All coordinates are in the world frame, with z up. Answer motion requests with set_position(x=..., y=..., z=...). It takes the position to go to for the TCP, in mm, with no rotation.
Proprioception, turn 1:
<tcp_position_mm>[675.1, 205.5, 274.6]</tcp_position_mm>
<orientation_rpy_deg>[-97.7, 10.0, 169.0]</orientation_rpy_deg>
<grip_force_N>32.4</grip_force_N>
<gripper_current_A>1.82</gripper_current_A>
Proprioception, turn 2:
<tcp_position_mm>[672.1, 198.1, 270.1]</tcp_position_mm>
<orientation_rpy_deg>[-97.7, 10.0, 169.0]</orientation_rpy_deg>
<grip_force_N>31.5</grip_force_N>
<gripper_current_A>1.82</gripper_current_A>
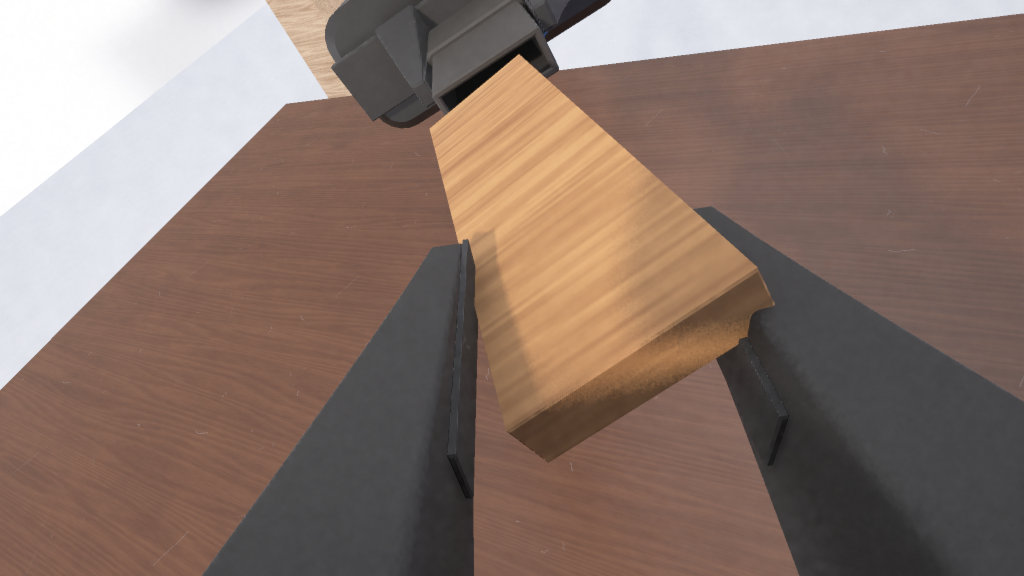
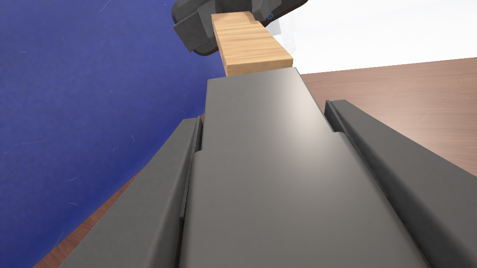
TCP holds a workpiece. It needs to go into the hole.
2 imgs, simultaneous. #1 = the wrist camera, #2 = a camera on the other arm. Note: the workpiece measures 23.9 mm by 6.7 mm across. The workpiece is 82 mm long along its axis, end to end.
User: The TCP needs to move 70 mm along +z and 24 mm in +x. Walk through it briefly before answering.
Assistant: Now at [672.1, 198.1, 270.1]
Move by [24.0, 0.0, 70.0]
x: 672.1 + 24.0 = 696.1
y: 198.1 + 0.0 = 198.1
z: 270.1 + 70.0 = 340.1
So: set_position(x=696.1, y=198.1, z=340.1)
